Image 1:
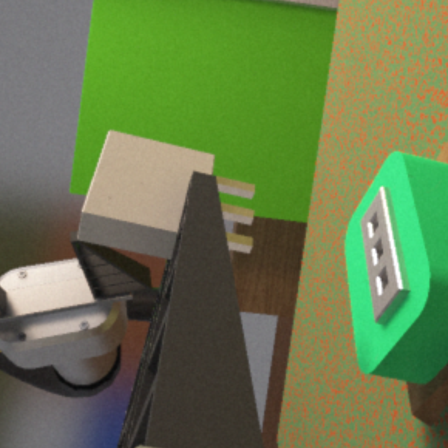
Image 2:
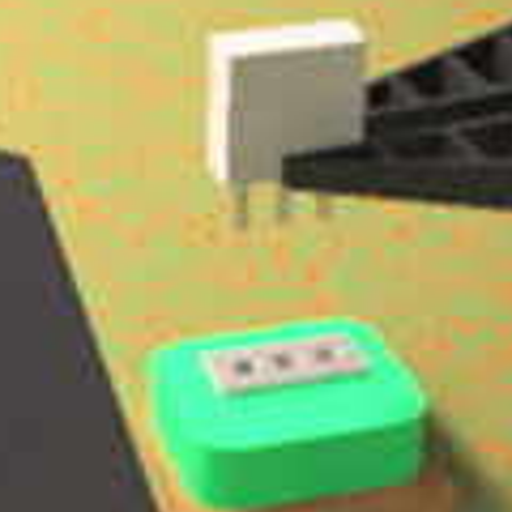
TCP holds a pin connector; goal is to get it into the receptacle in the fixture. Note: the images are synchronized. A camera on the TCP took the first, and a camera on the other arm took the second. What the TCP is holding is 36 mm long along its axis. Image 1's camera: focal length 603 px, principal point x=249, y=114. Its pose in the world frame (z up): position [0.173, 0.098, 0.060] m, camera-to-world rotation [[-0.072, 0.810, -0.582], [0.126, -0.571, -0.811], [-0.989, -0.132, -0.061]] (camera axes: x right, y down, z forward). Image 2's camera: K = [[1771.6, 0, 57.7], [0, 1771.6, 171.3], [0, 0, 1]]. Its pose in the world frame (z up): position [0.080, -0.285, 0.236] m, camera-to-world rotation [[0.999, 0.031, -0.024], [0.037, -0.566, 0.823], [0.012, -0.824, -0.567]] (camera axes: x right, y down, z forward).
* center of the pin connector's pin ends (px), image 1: x=252, y=217
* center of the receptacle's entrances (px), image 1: x=377, y=250
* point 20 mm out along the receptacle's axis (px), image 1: x=295, y=232
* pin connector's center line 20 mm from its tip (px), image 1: x=165, y=198
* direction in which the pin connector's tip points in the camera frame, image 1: [0.96, 0.24, 0.15]
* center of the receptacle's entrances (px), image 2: x=286, y=360
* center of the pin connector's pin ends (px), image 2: x=282, y=222
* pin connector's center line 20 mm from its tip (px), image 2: x=286, y=121
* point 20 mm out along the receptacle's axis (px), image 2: x=290, y=267
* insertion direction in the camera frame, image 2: [0.02, 0.89, 0.45]
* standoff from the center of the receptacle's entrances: 30.0 mm
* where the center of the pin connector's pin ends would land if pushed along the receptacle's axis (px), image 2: x=276, y=363
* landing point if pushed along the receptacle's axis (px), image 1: x=375, y=245

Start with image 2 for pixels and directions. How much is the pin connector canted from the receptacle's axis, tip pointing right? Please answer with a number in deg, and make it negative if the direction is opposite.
0

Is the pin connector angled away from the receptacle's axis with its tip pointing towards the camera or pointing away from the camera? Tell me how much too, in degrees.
0°

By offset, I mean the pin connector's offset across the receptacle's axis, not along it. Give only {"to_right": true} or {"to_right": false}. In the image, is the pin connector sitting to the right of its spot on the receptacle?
{"to_right": false}

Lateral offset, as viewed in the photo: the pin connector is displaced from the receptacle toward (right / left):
Left
